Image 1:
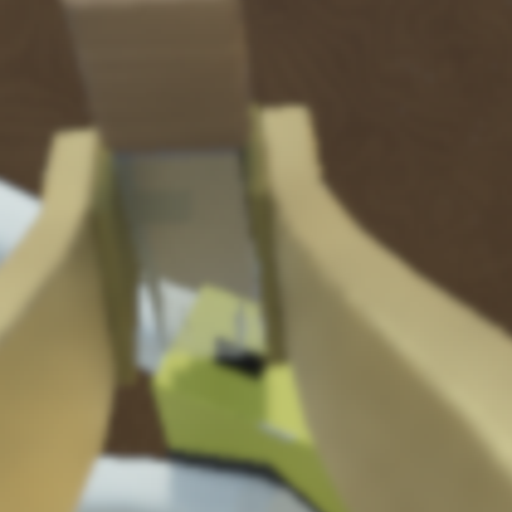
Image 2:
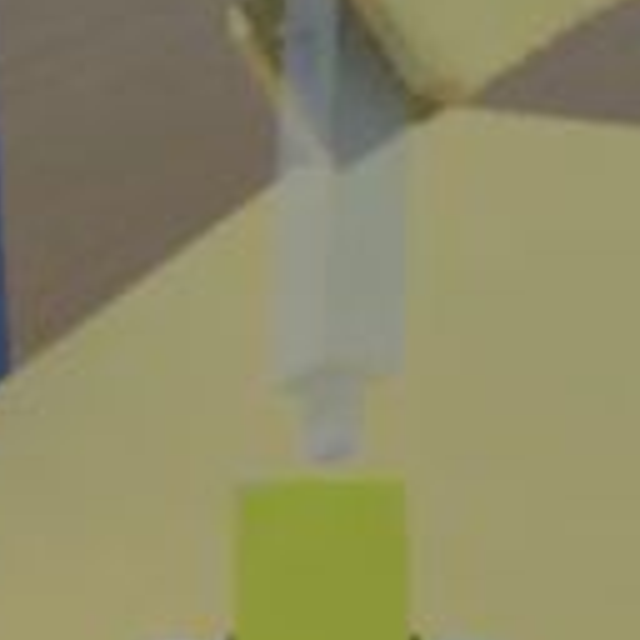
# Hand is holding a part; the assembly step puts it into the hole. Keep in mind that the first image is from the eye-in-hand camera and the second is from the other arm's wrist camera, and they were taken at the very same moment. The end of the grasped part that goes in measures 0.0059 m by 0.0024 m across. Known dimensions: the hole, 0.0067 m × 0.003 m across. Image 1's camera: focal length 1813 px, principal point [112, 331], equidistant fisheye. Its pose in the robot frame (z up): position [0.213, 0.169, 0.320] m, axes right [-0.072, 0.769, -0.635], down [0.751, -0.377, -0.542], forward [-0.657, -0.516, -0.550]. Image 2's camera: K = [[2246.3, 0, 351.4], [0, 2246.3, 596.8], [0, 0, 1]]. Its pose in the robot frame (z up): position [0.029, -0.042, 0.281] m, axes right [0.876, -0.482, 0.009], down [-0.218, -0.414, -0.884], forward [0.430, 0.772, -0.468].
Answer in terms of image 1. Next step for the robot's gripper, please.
Swing the part's rear end 2 degrees further from the camera, pivoting on its leading end. Turn it 25 degrees clockwise, as seen from its rear end. Shift the part 2.1 mm to the right and 0.9 mm nearer to the camera. Then slide it straight in.
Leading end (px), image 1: [216, 344]
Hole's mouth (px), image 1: [240, 359]
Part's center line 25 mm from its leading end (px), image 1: [196, 231]
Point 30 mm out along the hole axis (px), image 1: [216, 211]
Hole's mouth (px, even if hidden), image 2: [327, 495]
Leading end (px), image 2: [333, 455]
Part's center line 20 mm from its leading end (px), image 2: [342, 184]
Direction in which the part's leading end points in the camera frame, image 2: [-0.03, 0.99, -0.17]
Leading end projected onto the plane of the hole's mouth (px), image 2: [333, 489]
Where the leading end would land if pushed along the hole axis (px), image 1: [218, 355]
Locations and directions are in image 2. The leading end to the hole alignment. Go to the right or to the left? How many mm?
0.4 mm left
